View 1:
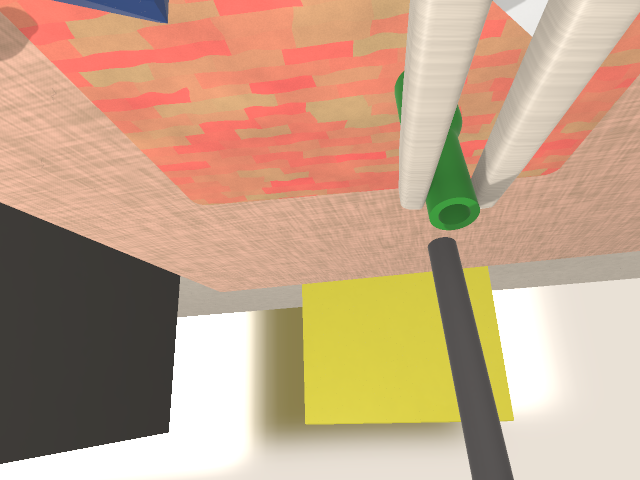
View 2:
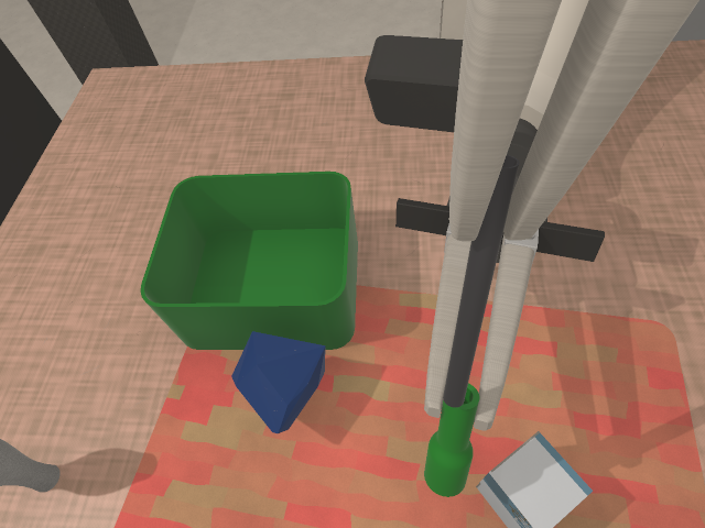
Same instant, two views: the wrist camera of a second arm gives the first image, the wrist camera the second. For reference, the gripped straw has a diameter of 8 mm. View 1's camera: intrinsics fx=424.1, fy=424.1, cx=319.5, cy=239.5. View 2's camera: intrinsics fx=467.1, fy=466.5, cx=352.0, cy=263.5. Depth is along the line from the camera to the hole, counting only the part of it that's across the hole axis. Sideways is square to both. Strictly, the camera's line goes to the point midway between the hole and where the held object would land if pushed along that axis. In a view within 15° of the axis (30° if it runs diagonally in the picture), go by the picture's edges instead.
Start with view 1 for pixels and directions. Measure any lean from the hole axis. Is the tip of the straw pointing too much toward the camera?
Yes
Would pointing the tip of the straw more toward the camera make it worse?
Yes
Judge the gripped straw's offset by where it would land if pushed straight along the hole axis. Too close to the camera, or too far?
Too far.
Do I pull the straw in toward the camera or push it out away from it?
Pull it in toward the camera, 6 mm.
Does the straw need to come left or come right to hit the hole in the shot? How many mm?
Right, 5 mm
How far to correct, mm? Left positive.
-5 mm
